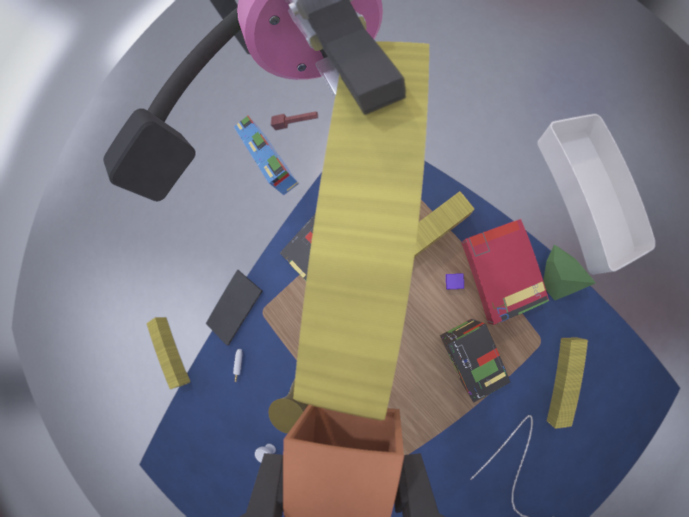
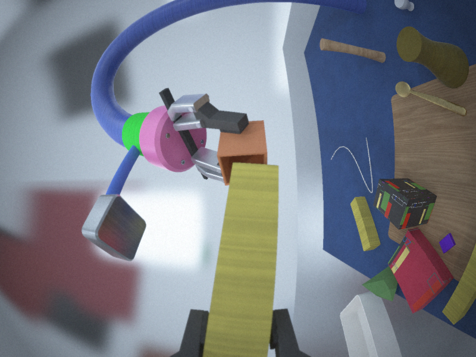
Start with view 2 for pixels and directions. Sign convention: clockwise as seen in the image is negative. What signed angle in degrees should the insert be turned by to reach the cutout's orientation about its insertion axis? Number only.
4

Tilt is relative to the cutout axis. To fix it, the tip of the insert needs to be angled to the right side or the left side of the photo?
It needs to be angled to the left side.

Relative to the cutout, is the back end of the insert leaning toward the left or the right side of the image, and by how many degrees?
Toward the left side, 5 degrees

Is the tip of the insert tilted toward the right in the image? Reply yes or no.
yes

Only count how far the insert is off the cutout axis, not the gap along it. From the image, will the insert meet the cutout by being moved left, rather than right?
Yes

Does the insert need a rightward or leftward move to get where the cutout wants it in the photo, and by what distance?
Leftward, 8 mm

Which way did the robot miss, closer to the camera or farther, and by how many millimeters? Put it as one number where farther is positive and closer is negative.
-3 mm

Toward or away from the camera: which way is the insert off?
Toward the camera

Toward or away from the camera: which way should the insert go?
Away from the camera

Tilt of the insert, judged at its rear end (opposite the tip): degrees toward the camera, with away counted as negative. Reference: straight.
-4°

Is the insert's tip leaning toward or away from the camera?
It's leaning toward the camera.

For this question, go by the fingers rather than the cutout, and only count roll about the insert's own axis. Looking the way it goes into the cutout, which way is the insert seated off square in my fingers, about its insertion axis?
Counterclockwise
